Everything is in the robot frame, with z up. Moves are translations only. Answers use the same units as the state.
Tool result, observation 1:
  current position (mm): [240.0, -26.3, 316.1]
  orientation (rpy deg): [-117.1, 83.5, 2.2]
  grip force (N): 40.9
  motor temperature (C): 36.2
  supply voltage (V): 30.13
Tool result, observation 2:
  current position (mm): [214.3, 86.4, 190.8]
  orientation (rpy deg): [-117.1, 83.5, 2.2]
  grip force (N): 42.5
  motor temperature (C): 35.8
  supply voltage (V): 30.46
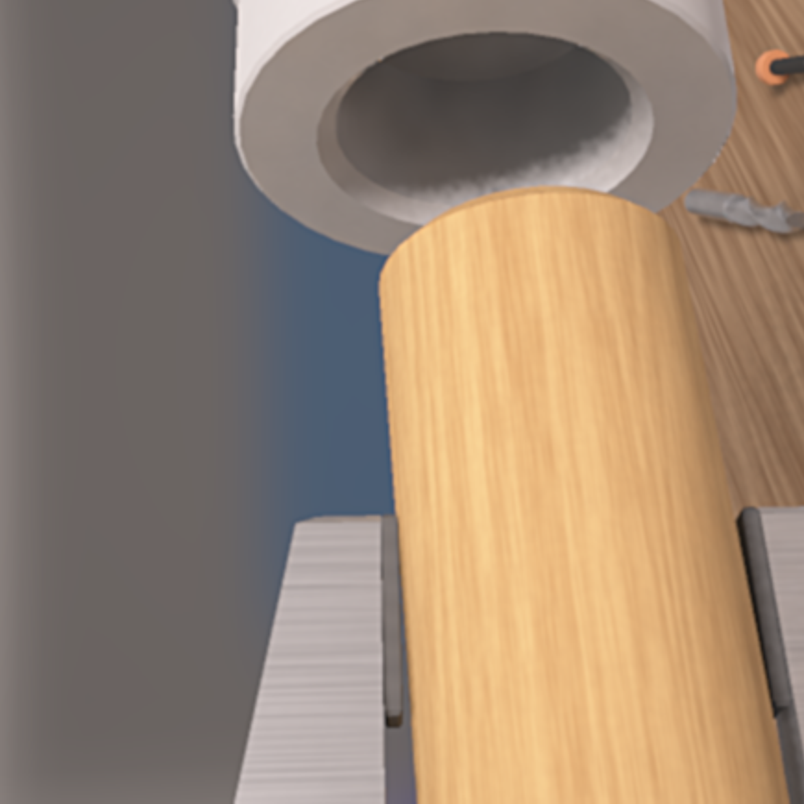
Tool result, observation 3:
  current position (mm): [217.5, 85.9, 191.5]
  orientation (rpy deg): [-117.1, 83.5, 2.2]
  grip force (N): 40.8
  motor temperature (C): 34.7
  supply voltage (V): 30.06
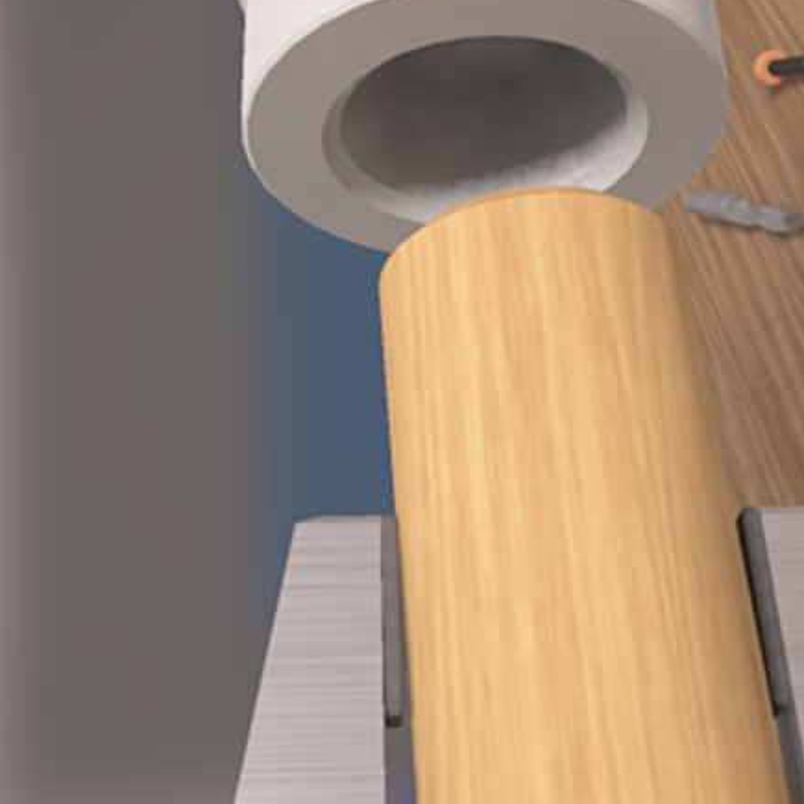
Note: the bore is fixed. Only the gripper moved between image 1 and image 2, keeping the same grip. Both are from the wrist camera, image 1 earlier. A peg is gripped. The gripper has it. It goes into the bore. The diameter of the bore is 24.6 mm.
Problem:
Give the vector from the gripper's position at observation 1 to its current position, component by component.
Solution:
[-22.5, 112.2, -124.6]

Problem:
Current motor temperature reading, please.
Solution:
34.7 C
